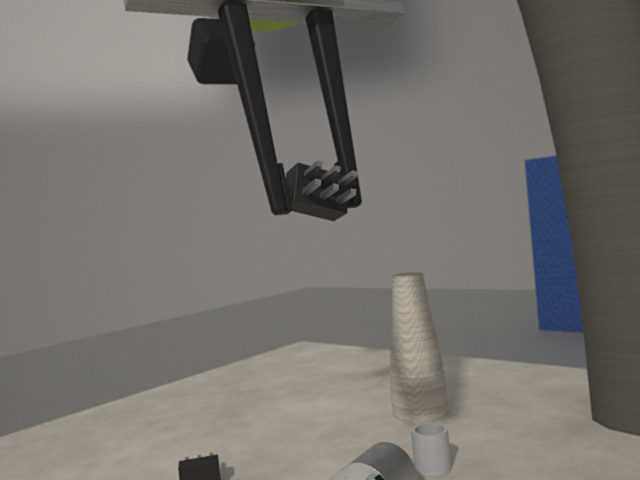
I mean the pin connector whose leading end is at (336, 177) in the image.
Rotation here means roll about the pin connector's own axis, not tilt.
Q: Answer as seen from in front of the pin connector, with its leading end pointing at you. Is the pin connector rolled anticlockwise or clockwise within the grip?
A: Clockwise
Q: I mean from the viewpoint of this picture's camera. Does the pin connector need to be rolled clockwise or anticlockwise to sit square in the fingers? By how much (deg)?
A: 19 degrees anticlockwise
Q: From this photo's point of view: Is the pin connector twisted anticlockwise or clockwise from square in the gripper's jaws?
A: Clockwise
